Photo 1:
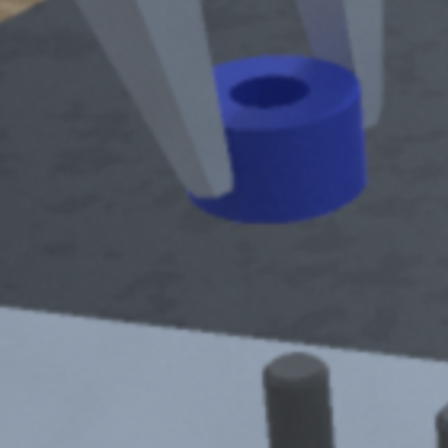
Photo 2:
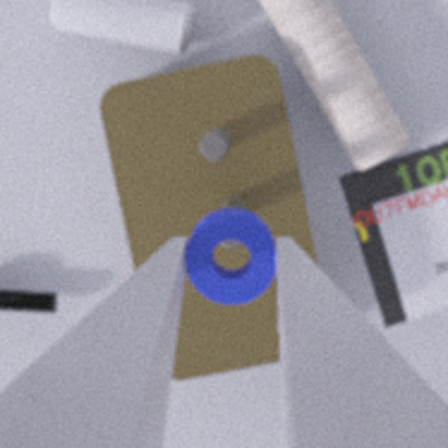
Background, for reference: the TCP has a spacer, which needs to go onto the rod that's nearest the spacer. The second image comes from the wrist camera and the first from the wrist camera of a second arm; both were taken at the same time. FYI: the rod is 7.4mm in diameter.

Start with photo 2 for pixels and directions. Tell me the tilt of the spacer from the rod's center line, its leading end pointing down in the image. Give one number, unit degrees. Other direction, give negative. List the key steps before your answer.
Leading end at (231, 250)
10 mm back along its center line: (231, 259)
If it were straight, that would be at (231, 259)
The difference has a component of 0.1 px down in the image
At about 4.77 px/mm, that's 0.1 / 4.77 = 0.0 mm
Its back end leans asin(0.0 / 10) = 0° that way
Answer: 0

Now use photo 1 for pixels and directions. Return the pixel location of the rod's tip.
(294, 365)

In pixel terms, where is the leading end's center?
(277, 185)

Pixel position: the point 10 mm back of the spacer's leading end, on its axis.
(269, 98)

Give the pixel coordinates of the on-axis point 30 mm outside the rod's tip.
(272, 117)

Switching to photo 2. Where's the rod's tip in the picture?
(232, 235)

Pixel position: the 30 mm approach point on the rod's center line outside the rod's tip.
(231, 256)

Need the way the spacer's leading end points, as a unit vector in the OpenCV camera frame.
[-0.02, -0.07, 1.00]

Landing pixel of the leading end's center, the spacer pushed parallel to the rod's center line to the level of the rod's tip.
(232, 235)

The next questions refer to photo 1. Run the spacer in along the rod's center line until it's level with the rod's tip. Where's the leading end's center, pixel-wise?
(293, 365)

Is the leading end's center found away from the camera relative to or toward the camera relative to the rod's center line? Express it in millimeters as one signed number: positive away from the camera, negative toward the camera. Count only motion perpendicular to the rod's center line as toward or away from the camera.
0.1

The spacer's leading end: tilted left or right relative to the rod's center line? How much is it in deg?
0°
